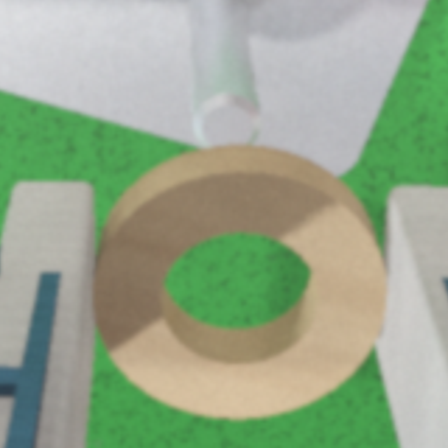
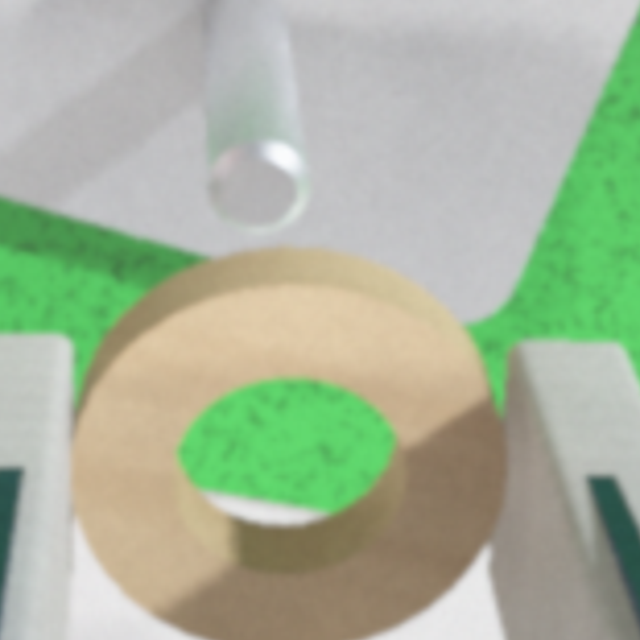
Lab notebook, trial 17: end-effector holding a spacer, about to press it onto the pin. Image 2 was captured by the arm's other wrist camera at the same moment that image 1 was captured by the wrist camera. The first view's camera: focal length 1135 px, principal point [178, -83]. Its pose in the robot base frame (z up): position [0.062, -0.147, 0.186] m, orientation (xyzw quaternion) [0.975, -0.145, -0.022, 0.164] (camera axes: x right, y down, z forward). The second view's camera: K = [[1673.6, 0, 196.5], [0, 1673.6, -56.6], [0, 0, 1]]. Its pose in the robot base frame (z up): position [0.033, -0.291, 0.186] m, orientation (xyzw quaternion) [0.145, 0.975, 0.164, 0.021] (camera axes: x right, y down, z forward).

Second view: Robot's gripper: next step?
It's lined up and straight, so push it straight on.
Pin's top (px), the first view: [227, 128]
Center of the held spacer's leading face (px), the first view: [237, 267]
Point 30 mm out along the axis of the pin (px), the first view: [240, 267]
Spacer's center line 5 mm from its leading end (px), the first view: [239, 297]
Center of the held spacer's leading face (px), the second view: [284, 430]
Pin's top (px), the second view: [258, 193]
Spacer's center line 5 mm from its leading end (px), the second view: [288, 474]
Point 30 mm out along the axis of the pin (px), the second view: [275, 386]
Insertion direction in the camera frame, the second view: [-0.01, -0.33, 0.95]
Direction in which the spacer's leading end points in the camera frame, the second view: [-0.01, -0.33, 0.95]
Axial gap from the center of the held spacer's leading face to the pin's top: 33 mm
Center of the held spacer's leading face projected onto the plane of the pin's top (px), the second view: [264, 211]
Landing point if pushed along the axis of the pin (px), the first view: [223, 115]
